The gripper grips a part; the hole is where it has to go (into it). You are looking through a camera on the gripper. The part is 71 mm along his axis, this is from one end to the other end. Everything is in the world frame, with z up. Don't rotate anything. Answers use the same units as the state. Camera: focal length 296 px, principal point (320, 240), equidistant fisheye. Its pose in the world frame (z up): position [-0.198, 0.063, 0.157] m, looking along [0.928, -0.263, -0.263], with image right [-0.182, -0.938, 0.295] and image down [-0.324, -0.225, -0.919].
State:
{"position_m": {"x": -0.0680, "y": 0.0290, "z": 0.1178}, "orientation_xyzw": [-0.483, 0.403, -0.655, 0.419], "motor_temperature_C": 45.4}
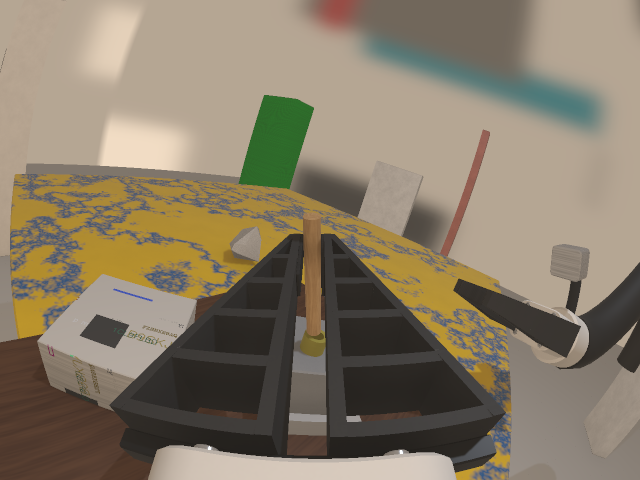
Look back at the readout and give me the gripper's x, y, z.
{"x": -0.0680, "y": 0.0290, "z": 0.1178}
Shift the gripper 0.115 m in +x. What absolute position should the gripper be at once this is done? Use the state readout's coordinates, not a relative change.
{"x": 0.0470, "y": 0.0290, "z": 0.1178}
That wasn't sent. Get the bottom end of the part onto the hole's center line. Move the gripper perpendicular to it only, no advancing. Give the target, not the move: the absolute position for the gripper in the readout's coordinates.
{"x": -0.0681, "y": 0.0264, "z": 0.1178}
